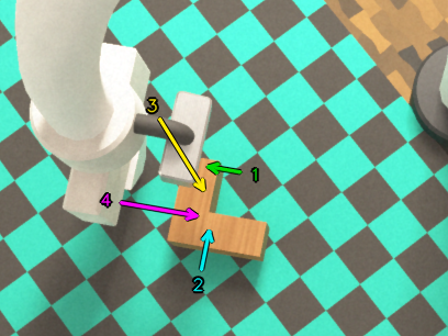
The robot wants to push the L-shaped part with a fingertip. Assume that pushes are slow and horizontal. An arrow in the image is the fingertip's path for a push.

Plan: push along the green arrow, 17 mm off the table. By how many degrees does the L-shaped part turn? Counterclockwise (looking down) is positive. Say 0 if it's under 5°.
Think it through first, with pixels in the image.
The push goes from (240, 172) to (208, 166).
In the image, it goes mostly left.
The center of mass is at (212, 217).
The push's line passes above the center of mass.
Pushing left, above the center of mass, turns it counterclockwise.
Answer: 21
